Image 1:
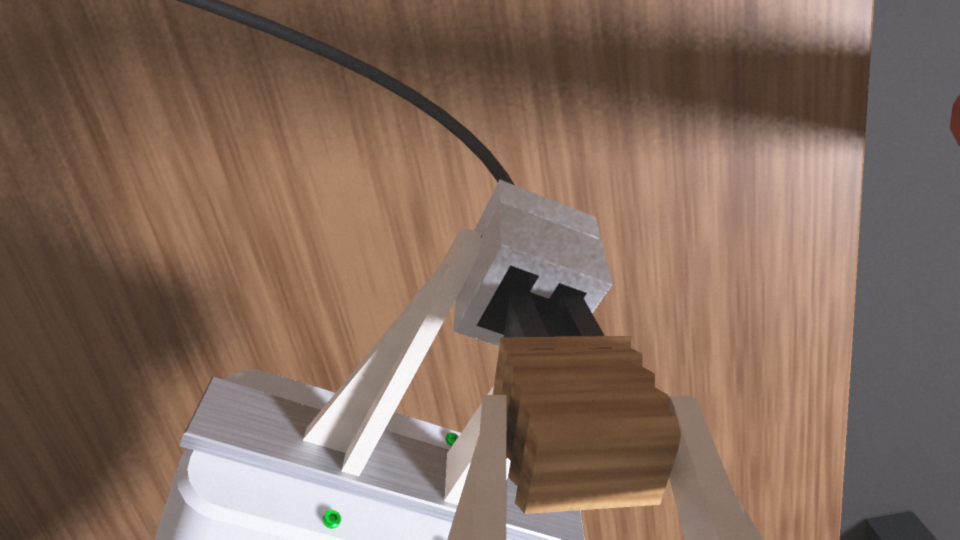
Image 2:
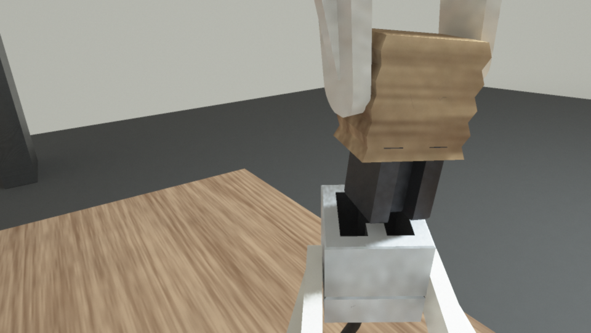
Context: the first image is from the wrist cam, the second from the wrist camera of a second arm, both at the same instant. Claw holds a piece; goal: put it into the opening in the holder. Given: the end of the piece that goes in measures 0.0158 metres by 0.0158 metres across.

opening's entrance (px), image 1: (530, 309)
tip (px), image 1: (540, 326)
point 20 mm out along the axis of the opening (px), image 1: (535, 376)
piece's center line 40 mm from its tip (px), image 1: (600, 467)
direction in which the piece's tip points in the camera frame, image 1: [-0.17, -0.49, 0.86]
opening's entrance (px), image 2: (372, 212)
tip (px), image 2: (384, 205)
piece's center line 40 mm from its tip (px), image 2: (416, 41)
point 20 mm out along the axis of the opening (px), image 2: (377, 144)
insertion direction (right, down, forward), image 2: [0.03, 0.85, 0.53]
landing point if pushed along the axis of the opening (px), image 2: (383, 215)
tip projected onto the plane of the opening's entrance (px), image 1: (539, 317)

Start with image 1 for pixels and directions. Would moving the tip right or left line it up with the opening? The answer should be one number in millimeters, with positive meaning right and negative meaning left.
-1.7

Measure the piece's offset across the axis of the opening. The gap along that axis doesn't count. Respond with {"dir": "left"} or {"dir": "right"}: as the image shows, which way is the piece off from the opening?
{"dir": "right"}

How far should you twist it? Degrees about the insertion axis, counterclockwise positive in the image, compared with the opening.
-17

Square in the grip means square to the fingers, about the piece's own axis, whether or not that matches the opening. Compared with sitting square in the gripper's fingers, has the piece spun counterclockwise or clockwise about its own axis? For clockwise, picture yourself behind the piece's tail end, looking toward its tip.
clockwise

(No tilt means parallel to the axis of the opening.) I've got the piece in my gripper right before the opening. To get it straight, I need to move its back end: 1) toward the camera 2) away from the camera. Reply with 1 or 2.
2

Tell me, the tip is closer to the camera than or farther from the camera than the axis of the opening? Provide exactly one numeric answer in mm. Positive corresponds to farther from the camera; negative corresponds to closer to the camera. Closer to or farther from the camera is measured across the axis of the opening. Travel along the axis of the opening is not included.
+2.4

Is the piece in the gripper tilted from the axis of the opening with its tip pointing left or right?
left
